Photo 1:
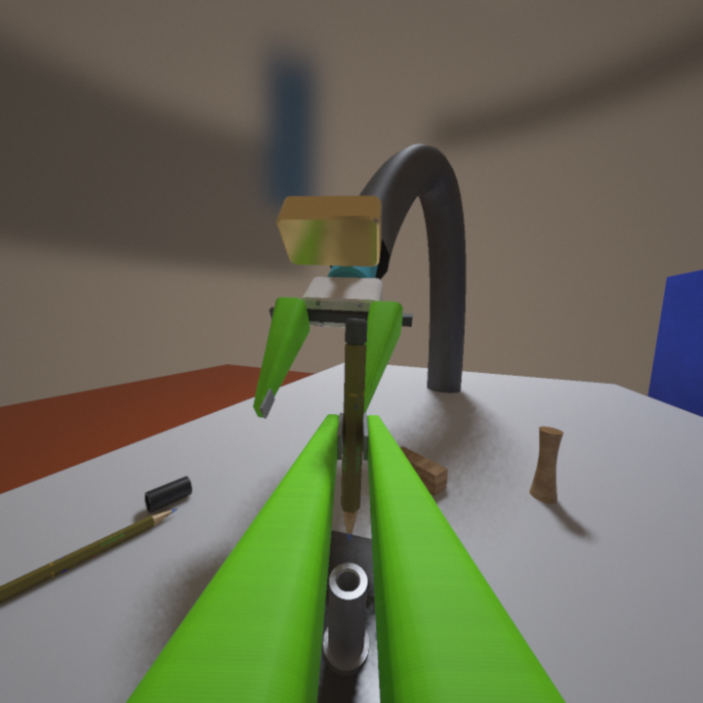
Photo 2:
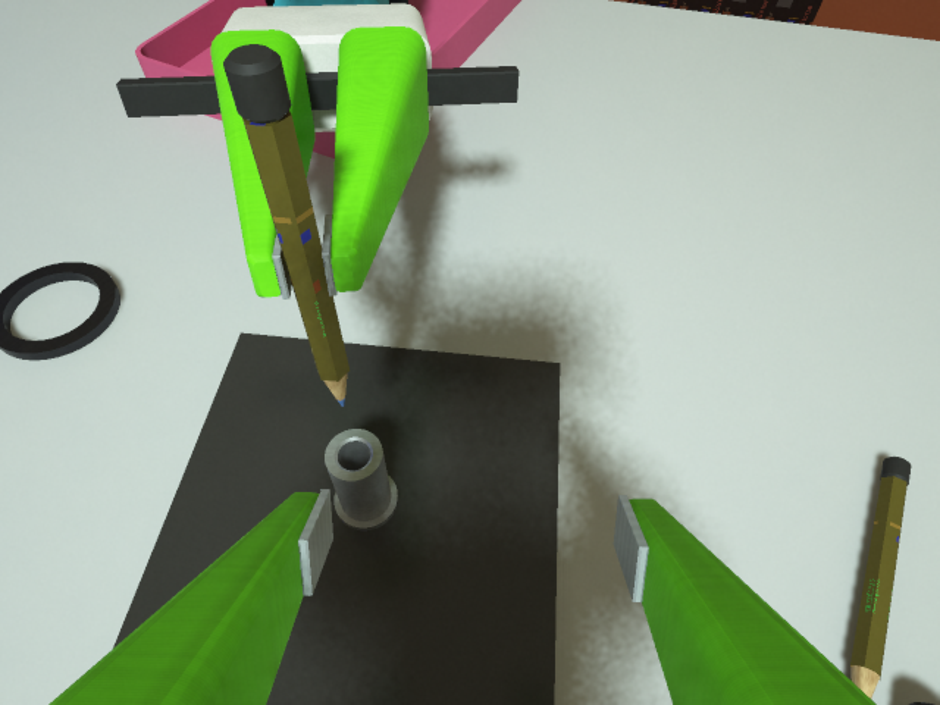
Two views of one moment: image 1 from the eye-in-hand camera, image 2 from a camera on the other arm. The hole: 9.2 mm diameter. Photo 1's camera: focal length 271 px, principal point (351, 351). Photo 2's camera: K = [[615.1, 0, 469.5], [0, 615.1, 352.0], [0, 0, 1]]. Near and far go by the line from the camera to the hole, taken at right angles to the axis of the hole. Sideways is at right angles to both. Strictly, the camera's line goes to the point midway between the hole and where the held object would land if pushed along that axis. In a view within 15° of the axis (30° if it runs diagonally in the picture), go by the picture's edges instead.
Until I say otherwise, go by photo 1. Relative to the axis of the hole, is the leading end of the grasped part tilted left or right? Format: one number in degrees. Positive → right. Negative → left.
0

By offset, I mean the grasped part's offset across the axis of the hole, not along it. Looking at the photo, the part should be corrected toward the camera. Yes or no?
No

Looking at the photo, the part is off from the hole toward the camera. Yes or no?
Yes

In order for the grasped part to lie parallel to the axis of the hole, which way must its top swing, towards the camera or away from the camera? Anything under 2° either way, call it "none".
away

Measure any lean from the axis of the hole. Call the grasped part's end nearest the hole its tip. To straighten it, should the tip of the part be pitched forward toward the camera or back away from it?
The tip should be pitched forward toward the camera.
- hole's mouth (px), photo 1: (348, 579)
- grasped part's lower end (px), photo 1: (349, 540)
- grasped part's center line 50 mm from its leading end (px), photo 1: (353, 422)
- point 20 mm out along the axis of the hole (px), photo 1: (349, 536)
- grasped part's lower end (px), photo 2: (342, 405)
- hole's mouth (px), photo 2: (353, 454)
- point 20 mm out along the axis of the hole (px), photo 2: (343, 418)
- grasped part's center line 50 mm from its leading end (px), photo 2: (304, 258)
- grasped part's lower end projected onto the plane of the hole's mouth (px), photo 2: (353, 444)
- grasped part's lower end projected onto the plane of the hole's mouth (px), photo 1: (347, 586)

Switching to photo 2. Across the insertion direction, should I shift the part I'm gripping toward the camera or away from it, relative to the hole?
I should shift it toward the camera.
